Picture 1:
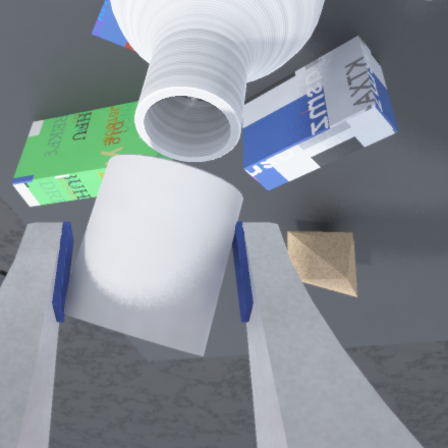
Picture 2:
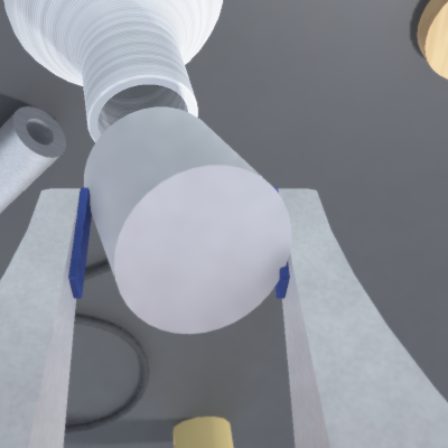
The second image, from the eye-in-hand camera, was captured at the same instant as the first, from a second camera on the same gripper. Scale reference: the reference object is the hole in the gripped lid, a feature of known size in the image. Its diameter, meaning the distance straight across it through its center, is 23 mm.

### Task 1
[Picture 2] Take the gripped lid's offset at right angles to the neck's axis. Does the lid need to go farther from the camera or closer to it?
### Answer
Closer to the camera, by 0.7 mm.
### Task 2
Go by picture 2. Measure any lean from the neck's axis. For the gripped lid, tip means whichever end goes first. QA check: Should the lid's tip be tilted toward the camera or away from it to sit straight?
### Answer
The tip should be tilted 22° toward the camera.
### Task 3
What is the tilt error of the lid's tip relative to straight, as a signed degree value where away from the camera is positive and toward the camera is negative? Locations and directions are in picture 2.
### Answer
+22°
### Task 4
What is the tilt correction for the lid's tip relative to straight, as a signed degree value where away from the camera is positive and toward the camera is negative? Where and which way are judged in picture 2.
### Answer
-22°
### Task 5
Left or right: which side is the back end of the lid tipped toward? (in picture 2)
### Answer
Right
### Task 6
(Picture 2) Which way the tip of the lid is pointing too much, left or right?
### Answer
It points too much to the left.
